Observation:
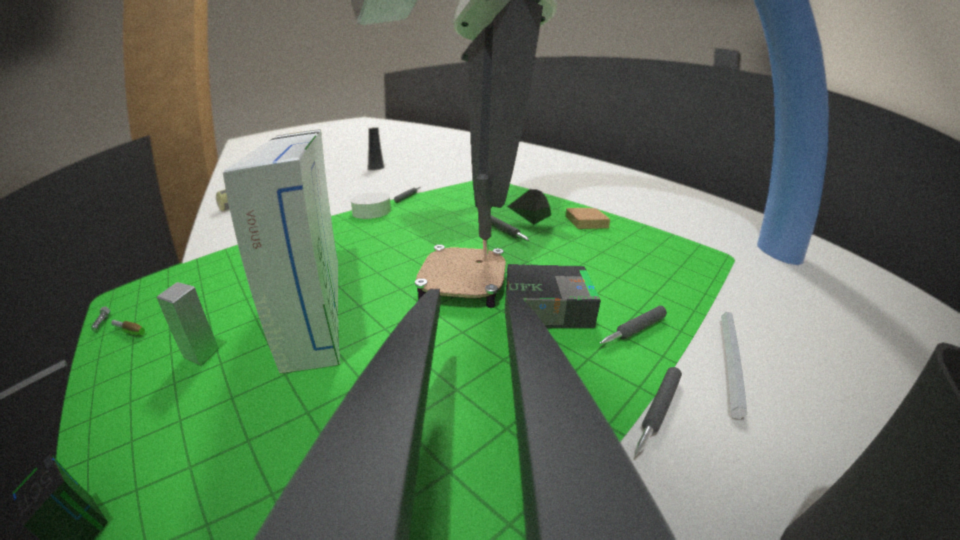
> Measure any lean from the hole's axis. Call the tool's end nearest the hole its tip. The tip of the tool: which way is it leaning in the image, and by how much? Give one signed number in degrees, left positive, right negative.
-3°
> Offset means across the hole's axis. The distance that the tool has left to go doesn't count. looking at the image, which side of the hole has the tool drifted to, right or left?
right
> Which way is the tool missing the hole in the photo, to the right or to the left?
It's missing it to the right.
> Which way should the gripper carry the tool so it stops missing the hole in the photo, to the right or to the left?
It should carry it to the left.
